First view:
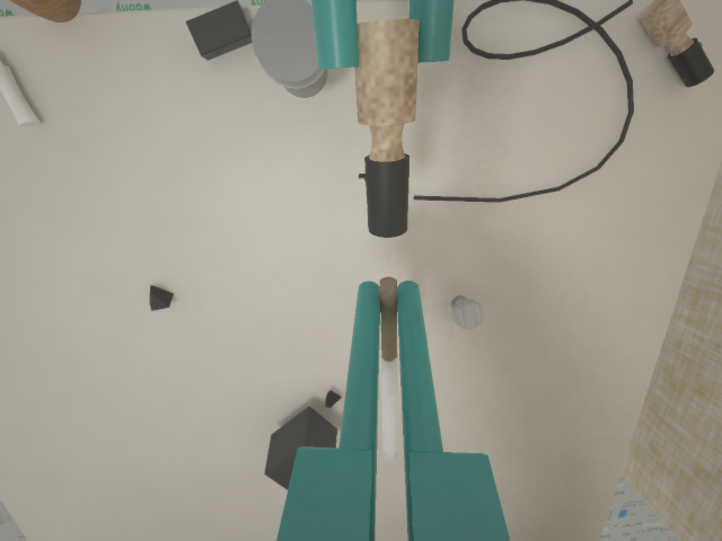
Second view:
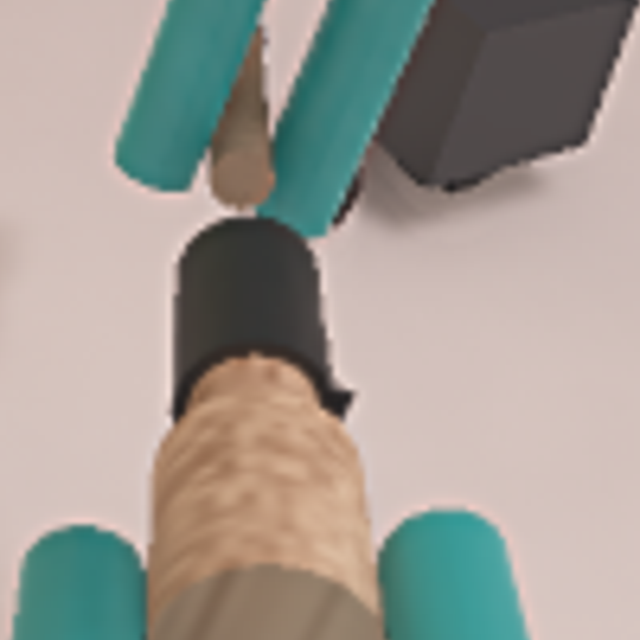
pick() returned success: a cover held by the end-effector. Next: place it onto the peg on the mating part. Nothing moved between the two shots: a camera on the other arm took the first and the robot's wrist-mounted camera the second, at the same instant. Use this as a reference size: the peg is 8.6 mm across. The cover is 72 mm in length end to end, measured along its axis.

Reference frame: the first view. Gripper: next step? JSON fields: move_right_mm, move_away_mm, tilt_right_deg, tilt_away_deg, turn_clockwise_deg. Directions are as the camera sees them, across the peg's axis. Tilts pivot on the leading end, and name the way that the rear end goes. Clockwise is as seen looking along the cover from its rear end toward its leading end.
{"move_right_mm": 0.0, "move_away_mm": 0.0, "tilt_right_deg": 0, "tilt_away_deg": 0, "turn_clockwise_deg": 0}
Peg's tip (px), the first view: (388, 281)
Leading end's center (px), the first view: (387, 229)
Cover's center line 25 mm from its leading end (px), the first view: (387, 171)
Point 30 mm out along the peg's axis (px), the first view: (387, 225)
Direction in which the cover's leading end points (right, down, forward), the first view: [0.06, 0.84, 0.54]
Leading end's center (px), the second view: (246, 278)
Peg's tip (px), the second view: (241, 180)
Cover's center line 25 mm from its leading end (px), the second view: (251, 385)
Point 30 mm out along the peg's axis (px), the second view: (246, 285)
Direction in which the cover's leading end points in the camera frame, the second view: [0.06, -0.54, 0.84]
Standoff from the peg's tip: 28 mm
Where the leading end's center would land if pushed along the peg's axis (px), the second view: (241, 180)
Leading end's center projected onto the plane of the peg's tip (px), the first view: (388, 281)
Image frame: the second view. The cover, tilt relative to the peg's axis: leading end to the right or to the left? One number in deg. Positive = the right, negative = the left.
0
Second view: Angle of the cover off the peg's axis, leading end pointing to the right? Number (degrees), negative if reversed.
0
